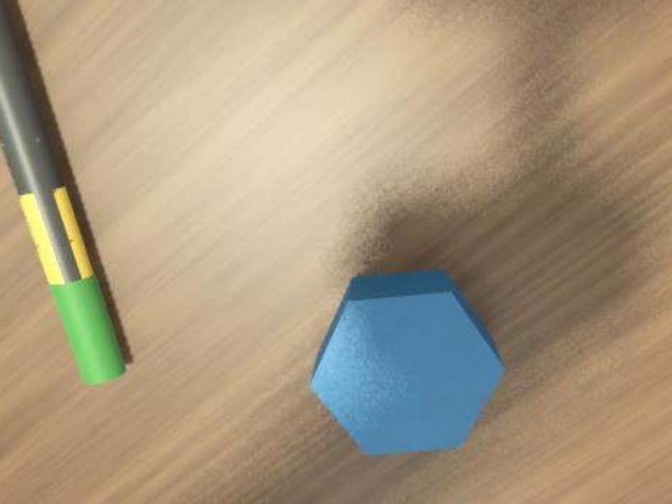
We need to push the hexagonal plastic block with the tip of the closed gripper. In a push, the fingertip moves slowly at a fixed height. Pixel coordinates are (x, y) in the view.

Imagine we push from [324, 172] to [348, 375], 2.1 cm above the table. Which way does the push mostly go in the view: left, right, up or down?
down

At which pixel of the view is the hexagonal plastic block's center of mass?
[405, 361]

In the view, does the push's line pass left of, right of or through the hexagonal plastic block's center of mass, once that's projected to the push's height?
Left of it

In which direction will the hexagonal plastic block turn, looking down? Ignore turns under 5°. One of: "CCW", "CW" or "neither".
CCW
